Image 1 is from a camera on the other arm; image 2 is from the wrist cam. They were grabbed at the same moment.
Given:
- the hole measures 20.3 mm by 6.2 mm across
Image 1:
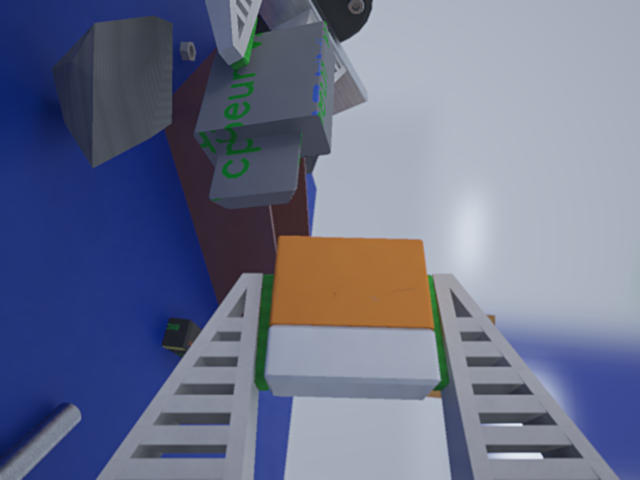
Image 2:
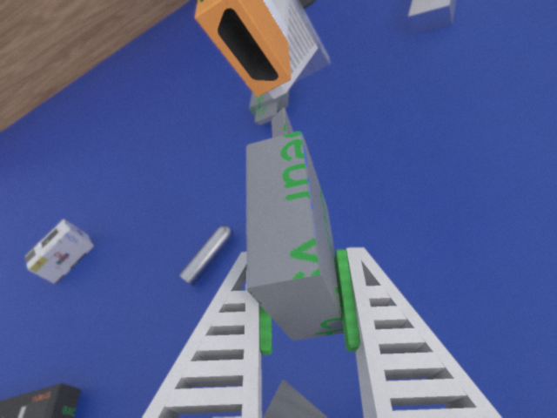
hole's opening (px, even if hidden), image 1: [348, 252]
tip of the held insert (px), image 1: [254, 200]
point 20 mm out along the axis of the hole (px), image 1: [347, 168]
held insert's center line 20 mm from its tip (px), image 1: [266, 126]
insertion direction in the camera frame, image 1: [-0.03, 0.84, -0.54]
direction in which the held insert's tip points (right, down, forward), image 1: [-0.05, 0.86, -0.51]
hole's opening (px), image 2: [246, 51]
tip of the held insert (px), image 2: [286, 136]
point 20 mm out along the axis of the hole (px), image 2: [245, 109]
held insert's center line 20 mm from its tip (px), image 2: [293, 199]
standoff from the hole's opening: 11 mm
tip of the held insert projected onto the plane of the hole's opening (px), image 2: [284, 105]
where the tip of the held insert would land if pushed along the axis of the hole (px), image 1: [247, 250]
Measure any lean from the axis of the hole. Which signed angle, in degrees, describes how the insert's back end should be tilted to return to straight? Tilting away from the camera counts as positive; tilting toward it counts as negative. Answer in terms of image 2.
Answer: +2°
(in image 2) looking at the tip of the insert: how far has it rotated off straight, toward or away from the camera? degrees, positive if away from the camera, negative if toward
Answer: +2°
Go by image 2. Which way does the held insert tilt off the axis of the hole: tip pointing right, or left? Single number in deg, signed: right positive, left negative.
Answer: -1
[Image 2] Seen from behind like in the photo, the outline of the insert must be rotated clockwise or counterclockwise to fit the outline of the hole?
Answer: counterclockwise
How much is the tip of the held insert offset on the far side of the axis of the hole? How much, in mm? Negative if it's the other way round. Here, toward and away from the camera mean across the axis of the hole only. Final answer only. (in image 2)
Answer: 16
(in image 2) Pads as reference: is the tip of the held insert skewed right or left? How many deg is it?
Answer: left, 1 degree
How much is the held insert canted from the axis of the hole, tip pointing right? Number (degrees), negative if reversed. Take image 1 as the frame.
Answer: -1
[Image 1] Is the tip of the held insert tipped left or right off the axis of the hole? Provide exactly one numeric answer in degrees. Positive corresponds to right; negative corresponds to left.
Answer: -1
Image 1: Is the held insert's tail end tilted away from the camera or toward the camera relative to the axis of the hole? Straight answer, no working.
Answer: toward
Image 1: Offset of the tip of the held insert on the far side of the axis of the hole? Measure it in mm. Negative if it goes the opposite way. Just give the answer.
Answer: 2
